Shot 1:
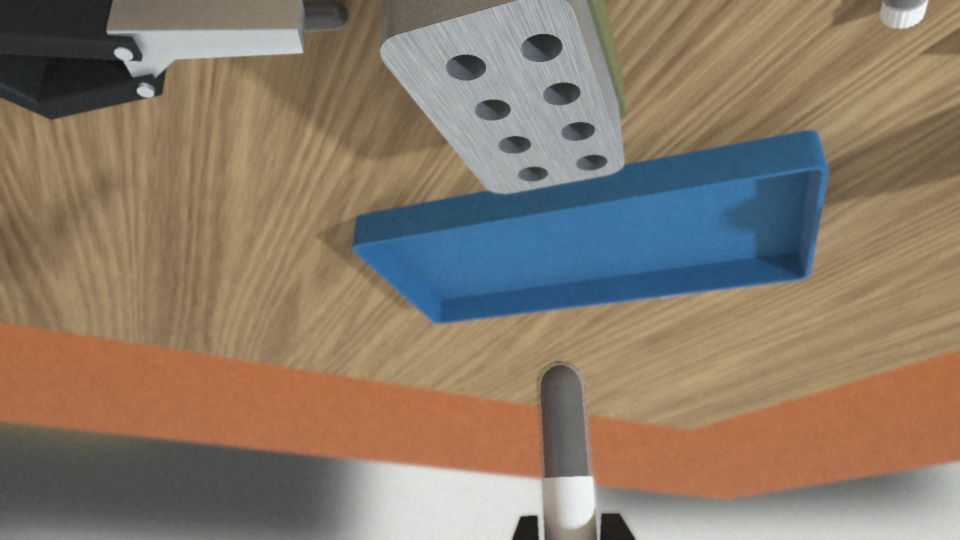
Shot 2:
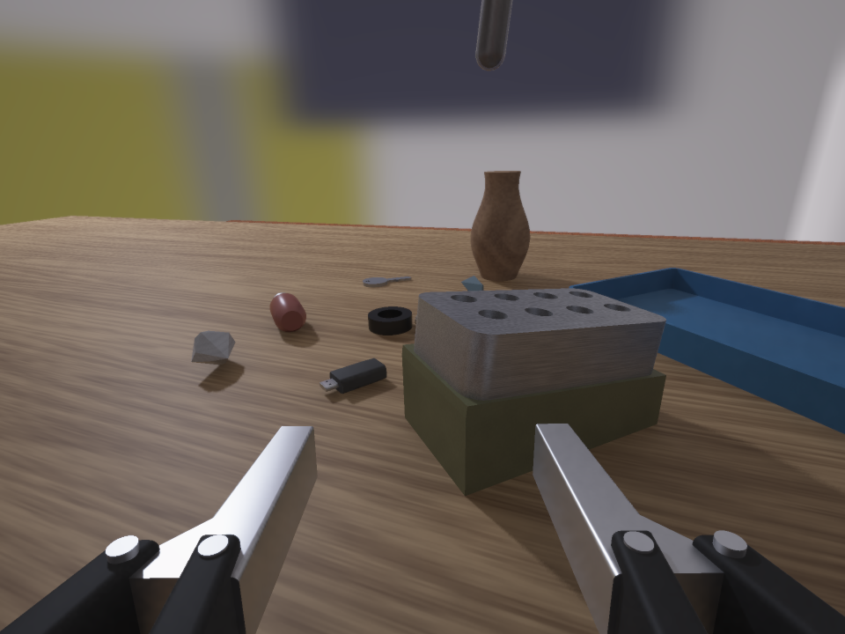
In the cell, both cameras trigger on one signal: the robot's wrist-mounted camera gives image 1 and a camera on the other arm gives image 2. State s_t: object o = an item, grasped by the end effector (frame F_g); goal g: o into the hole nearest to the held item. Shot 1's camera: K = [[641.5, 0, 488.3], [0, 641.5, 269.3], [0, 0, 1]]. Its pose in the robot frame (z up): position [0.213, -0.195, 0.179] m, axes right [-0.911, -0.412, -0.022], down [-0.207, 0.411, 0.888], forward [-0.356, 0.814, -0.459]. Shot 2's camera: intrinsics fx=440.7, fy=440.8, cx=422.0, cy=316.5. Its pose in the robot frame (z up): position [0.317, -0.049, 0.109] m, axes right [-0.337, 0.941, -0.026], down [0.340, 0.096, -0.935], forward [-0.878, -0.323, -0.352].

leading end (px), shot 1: x=559, y=361
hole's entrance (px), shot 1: x=541, y=48
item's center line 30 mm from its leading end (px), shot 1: x=569, y=516
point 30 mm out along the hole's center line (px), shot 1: x=548, y=151
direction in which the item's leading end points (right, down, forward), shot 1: [-0.03, -0.94, 0.34]
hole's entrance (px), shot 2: x=464, y=298
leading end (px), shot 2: x=488, y=70
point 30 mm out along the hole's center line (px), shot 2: x=473, y=222
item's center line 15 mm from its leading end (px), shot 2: x=494, y=19
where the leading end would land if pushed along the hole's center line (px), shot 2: x=460, y=298
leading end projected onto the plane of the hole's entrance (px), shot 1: x=539, y=44

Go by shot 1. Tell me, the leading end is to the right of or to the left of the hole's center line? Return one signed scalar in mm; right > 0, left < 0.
-0.4

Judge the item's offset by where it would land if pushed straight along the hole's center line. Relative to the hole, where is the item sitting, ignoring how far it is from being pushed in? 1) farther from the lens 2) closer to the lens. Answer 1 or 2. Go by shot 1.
2

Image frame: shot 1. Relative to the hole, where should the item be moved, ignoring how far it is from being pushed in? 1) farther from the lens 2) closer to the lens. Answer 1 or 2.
1

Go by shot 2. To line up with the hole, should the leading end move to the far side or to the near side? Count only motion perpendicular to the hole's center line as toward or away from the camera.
far side
